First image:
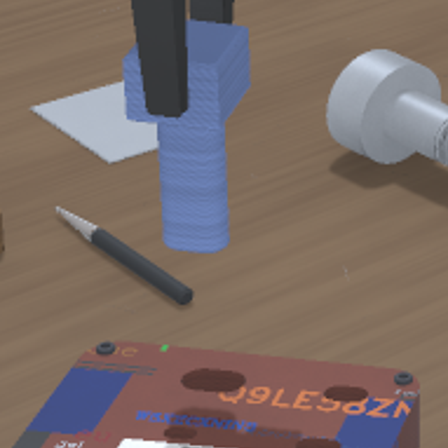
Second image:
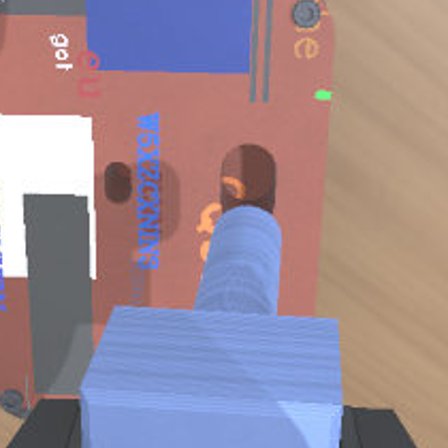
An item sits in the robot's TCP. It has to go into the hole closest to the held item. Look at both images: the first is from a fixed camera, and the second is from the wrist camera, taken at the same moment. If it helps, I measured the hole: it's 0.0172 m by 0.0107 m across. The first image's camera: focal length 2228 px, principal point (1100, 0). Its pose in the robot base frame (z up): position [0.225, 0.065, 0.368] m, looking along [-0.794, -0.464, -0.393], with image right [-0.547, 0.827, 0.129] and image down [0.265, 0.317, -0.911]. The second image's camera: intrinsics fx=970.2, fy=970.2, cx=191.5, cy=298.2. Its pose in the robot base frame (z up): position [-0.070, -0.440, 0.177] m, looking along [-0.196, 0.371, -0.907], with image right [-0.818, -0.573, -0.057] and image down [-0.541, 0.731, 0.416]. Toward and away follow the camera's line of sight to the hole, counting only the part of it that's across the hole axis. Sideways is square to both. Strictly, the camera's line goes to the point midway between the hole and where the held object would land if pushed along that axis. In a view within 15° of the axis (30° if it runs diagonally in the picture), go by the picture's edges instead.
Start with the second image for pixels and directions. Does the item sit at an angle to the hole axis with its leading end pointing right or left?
Right
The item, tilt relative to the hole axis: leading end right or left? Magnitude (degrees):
3.1 degrees right
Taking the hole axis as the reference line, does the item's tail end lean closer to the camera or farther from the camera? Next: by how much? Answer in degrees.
0.3 degrees farther
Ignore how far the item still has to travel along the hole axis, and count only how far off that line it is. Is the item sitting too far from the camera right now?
No
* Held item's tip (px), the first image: (196, 242)
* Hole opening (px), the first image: (213, 380)
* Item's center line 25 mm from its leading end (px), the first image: (192, 163)
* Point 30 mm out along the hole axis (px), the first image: (210, 287)
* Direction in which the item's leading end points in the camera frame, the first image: [-0.14, 0.89, 0.44]
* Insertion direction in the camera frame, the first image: [-0.13, 0.91, 0.39]
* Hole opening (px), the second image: (248, 187)
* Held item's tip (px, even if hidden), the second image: (246, 256)
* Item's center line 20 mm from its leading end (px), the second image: (237, 314)
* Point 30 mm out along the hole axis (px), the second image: (247, 243)
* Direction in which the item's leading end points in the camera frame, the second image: [0.11, -0.42, 0.90]
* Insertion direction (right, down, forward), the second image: [0.06, -0.42, 0.91]
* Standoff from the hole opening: 43.8 mm
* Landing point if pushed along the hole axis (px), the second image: (247, 170)
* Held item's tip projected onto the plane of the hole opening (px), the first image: (201, 379)
